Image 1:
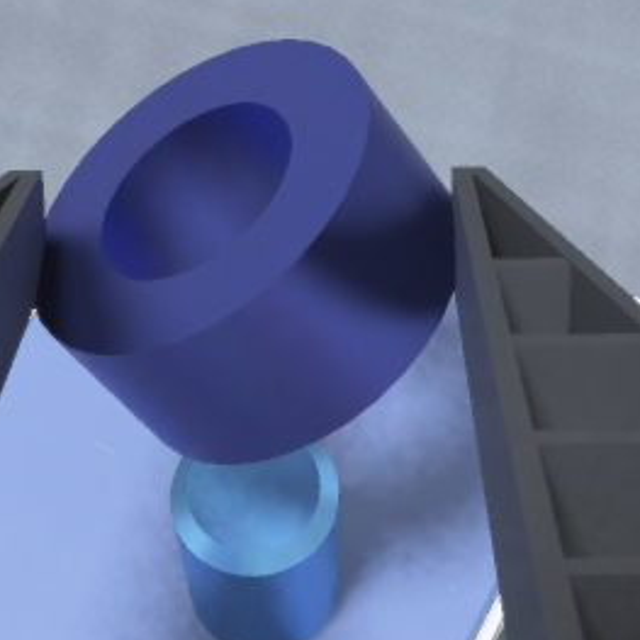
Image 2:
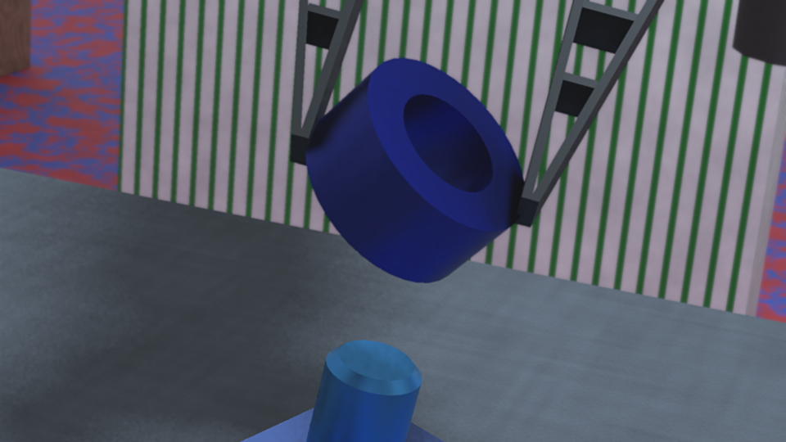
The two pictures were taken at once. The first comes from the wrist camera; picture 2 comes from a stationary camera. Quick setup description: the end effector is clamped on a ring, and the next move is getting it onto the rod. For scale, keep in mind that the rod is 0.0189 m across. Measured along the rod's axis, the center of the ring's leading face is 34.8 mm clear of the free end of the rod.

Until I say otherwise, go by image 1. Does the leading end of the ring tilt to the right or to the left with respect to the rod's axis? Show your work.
Leading end at (296, 304)
10 mm back along its center line: (239, 240)
If it were straight, that would be at (293, 252)
The difference has a component of 52.1 px to the left
At about 10.91 px/mm, that's 52.1 / 10.91 = 4.8 mm
Its rear end leans asin(4.8 / 10) = 29° that way, so its leading end points to the right
Answer: right

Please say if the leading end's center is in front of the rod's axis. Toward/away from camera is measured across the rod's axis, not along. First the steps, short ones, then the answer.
Image 1: leading end at (296, 304), rod at (253, 487)
Image 2: leading end at (384, 197), rod at (376, 359)
Let g be the gap along the axis, d the offset away from image 1's camera, and s the offset to the right in image 1
s ≈ 6.0 mm
In image 1 it looks 16.7 mm out along the axis: 0.38 g + 0.92 d - 0.04 s = 16.7
In image 2 it looks 28.7 mm out along the axis: 0.88 g - 0.47 d - 0.02 s = 28.7
Solving: g = 34.9 mm, d = 4.0 mm
Answer: no

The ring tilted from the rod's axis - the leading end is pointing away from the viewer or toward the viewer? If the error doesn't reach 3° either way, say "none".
toward

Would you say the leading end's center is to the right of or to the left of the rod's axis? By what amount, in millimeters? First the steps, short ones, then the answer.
Leading end at (296, 304), rod at (253, 487)
Gap along the axis ≈ 34.8 mm
Pushed straight on, it lands at (304, 449)
Its miss has a component of 53.8 px to the right
Scale that way ≈ 8.97 px/mm
Offset = 53.8 / 8.97 = 6.0 mm
Answer: right, 6.0 mm
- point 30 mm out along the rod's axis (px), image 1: (239, 369)
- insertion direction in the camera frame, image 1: [0.00, 0.52, 0.85]
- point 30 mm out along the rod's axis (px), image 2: (412, 219)
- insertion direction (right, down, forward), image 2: [-0.22, 0.89, 0.39]
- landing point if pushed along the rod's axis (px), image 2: (344, 362)

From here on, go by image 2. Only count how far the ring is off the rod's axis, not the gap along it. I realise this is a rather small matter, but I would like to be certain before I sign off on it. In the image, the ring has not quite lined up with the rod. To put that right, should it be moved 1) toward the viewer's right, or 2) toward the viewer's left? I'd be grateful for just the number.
1

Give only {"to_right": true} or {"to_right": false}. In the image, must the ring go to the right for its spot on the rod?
{"to_right": true}
